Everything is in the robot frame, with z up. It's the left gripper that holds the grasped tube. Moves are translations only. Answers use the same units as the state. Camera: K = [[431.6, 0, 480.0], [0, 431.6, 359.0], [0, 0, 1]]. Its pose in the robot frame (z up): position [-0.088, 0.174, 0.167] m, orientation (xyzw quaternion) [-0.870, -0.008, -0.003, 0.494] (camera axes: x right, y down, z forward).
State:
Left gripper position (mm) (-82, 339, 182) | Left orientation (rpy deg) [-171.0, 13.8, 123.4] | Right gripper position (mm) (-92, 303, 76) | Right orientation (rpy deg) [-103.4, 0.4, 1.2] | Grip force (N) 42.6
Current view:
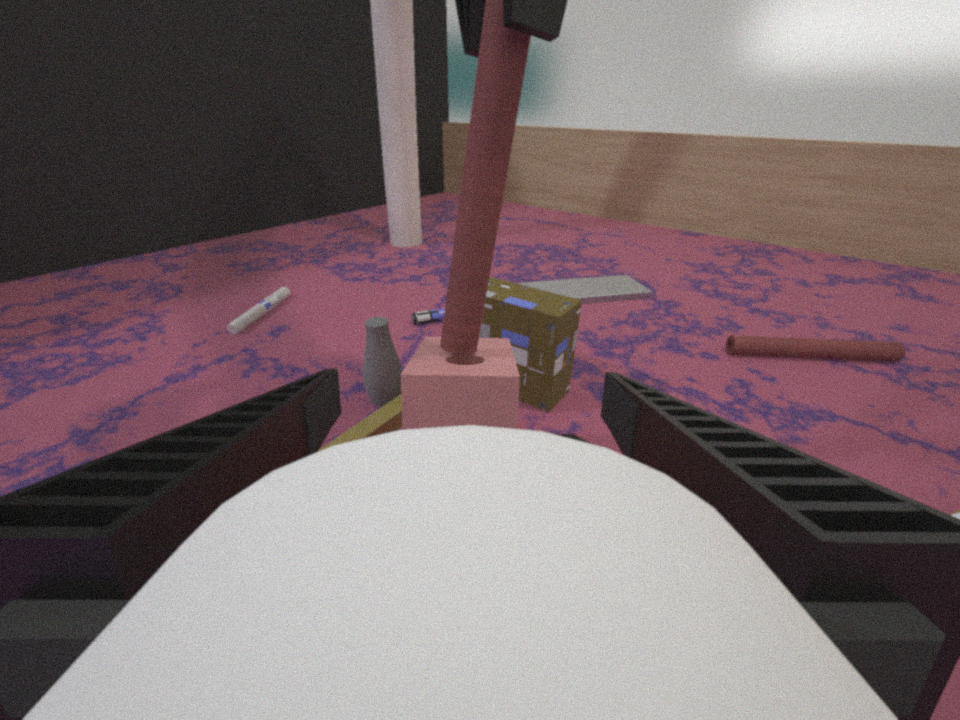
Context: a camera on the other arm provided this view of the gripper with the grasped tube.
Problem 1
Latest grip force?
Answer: 42.6 N
